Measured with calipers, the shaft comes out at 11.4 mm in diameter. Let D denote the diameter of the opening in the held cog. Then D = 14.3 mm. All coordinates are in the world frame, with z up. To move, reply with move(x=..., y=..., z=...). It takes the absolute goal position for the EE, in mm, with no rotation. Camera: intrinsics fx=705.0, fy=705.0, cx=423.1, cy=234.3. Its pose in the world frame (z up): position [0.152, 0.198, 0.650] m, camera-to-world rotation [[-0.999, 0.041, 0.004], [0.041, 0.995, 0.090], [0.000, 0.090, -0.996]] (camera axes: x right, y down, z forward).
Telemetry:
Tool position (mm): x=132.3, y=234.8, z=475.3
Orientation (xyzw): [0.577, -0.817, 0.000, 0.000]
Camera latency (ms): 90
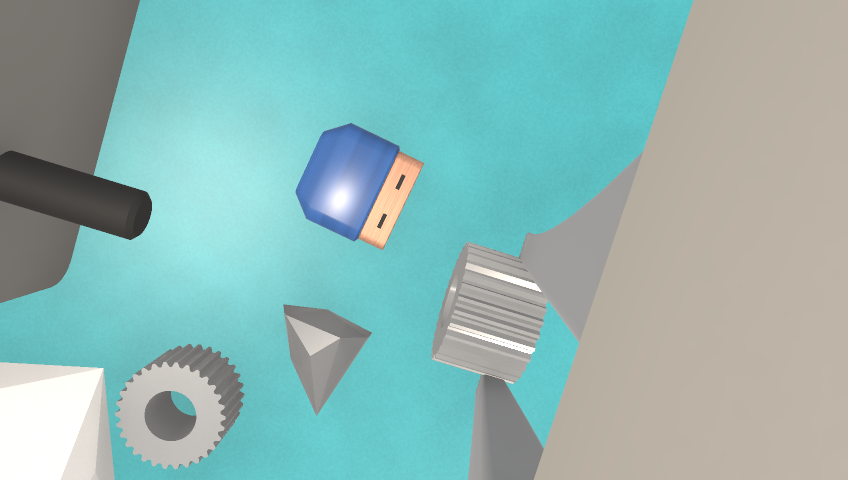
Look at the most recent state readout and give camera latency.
90 ms
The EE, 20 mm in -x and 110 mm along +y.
move(x=112.3, y=344.8, z=475.3)
